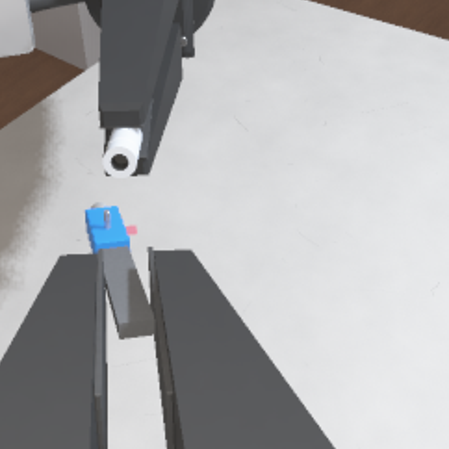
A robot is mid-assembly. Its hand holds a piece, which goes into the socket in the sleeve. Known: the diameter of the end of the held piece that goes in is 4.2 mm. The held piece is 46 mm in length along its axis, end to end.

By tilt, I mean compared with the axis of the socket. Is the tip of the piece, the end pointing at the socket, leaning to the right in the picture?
No

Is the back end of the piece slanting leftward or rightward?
It slants rightward.

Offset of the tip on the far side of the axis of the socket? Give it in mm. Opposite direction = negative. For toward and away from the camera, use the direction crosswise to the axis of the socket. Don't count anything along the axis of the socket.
-0.4

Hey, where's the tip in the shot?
(99, 210)

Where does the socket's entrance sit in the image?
(119, 162)

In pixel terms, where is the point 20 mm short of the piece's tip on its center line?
(112, 252)

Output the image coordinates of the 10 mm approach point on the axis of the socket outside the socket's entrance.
(116, 176)

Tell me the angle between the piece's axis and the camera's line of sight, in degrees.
27

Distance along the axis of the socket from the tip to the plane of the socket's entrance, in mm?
32.9 mm

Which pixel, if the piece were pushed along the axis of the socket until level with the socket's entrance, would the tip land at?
(114, 159)

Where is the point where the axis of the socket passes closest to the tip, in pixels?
(106, 213)

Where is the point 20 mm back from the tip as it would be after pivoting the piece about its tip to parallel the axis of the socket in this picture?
(87, 251)
